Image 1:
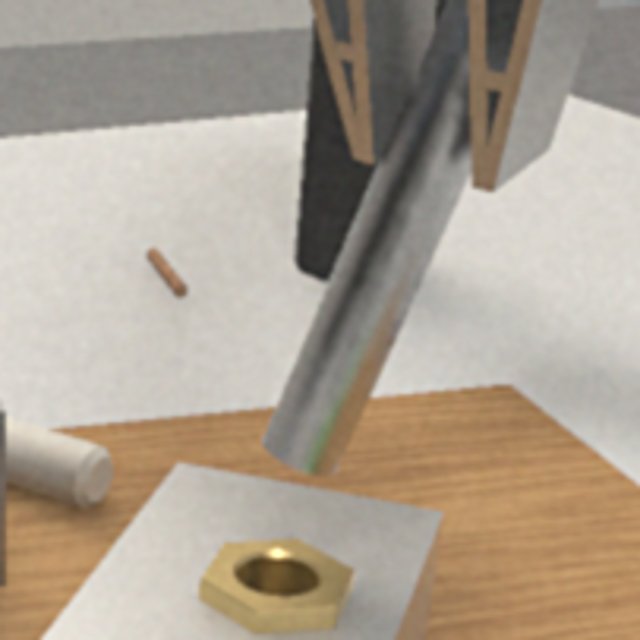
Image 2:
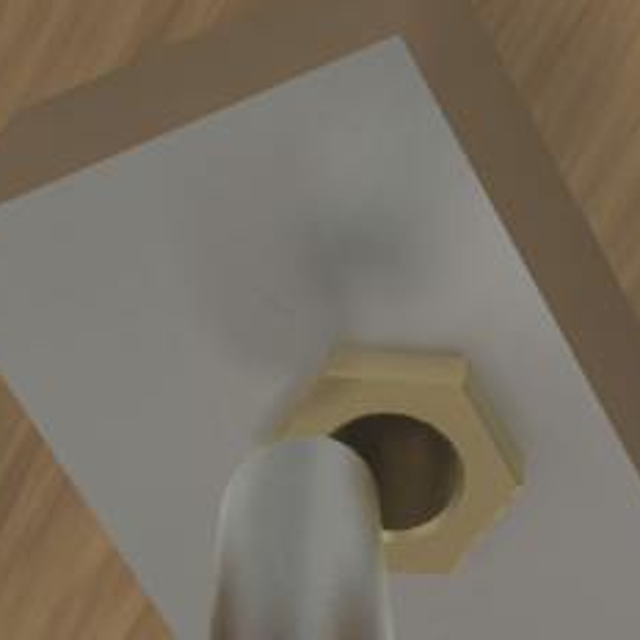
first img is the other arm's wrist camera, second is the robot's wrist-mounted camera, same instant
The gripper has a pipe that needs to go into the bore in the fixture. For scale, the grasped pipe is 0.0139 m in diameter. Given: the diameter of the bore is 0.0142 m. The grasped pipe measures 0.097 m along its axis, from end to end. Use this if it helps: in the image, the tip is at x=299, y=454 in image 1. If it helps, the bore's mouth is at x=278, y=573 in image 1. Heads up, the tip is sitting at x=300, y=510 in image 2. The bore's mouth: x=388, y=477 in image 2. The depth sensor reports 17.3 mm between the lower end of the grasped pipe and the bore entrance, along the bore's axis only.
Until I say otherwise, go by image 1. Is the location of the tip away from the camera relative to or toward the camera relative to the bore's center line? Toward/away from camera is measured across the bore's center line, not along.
away
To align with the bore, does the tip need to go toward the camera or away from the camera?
toward
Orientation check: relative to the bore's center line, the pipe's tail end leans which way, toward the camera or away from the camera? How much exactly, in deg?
away, 4 deg
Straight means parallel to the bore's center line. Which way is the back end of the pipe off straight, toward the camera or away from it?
Away from the camera, by 4°.
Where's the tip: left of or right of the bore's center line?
right
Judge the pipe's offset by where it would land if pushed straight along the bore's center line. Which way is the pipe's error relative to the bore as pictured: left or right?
Right
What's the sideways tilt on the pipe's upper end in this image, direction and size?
Right, 17°
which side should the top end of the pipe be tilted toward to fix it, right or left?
left
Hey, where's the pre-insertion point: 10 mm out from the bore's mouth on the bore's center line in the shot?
x=282, y=521
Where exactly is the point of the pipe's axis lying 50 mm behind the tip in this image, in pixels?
x=418, y=181
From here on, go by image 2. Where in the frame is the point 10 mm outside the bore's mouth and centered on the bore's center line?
x=373, y=545
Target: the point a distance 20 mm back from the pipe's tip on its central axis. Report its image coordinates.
x=300, y=621
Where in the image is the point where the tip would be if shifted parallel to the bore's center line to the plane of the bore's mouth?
x=333, y=395
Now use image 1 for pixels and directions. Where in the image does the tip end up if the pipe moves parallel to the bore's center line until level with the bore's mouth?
x=291, y=543
